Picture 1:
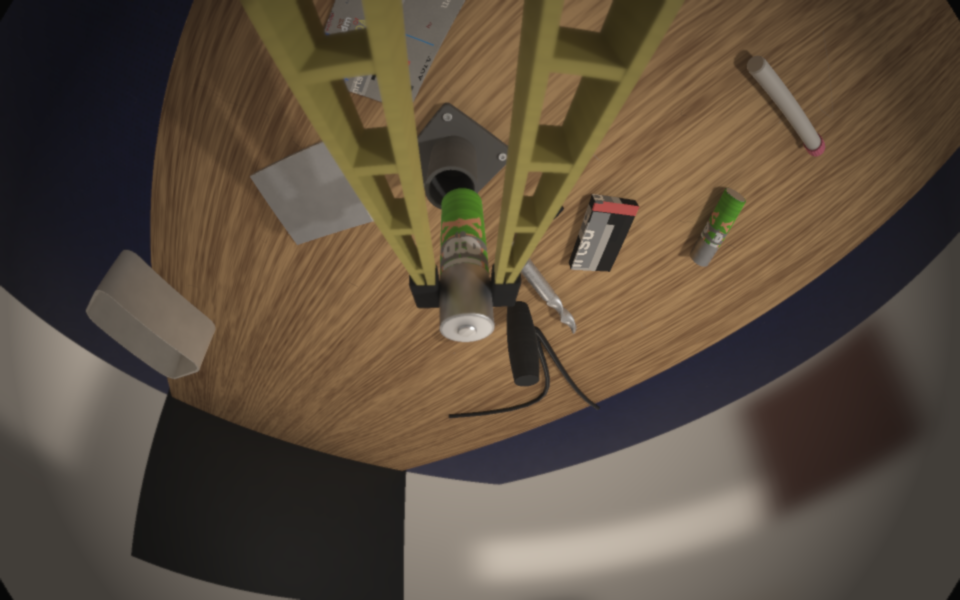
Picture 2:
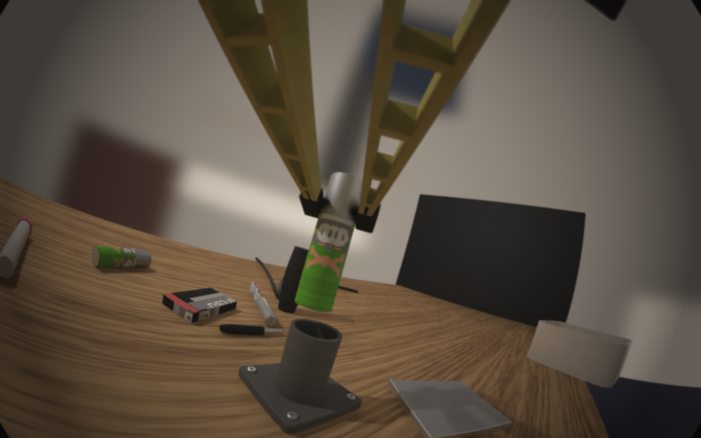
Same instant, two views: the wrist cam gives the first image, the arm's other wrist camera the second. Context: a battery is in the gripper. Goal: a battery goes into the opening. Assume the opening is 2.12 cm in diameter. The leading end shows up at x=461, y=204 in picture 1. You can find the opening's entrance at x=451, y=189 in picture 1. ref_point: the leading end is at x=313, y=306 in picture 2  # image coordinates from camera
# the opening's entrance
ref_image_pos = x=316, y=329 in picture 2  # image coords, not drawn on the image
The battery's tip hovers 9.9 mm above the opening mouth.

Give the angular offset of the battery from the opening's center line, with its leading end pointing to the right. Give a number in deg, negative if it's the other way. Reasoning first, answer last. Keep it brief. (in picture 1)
Leading end at x=461, y=204
50 mm back along its center line: x=465, y=293
If it were straight, that would be at x=461, y=285
The difference has a component of 4.5 px to the right
At about 2.86 px/mm, that's 4.5 / 2.86 = 1.6 mm
Its rear end leans asin(1.6 / 50) = 2° that way, so its leading end points to the left
So: -2
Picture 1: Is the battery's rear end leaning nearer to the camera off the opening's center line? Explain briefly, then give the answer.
If it were straight, the battery would be seen about 34° from end-on
It's seen about 39° from end-on
Its rear end leans 39 - 34 = 5° further from the camera, so its leading end points nearer to the camera
So: no
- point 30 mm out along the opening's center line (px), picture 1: x=449, y=228
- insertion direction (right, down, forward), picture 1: [-0.03, -0.76, 0.65]
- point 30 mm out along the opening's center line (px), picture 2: x=334, y=270
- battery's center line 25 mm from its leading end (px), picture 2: x=326, y=256
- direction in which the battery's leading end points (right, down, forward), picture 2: [-0.26, 0.95, -0.19]
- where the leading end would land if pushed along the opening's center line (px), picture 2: x=307, y=325
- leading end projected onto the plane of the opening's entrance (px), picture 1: x=461, y=192
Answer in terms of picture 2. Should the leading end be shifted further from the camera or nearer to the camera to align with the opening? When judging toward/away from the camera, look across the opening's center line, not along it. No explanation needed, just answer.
nearer
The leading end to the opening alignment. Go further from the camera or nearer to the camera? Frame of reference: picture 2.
nearer
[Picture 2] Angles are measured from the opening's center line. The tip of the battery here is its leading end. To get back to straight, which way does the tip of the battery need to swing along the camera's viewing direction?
Away from the camera
